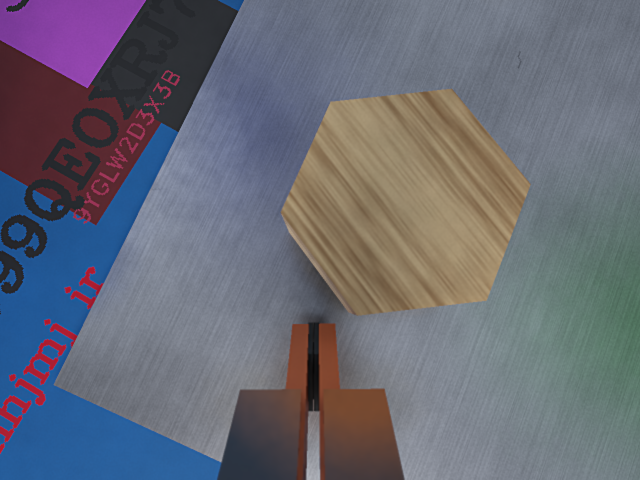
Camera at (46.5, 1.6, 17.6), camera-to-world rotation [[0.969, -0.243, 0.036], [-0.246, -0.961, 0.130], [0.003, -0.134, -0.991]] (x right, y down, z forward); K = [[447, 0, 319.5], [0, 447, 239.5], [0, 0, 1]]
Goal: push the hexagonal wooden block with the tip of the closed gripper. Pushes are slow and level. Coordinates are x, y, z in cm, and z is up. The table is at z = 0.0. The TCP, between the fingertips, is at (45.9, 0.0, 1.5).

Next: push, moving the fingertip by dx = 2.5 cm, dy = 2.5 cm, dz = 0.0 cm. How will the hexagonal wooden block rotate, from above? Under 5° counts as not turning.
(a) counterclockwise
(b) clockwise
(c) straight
c

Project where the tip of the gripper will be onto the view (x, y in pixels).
(364, 262)

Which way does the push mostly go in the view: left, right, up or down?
up

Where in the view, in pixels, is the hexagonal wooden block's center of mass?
(395, 211)

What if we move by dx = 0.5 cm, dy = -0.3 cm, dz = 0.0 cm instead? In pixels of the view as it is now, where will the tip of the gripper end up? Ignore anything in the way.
(330, 355)

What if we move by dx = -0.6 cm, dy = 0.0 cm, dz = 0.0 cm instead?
(297, 353)

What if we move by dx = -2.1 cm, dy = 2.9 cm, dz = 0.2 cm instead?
(237, 283)
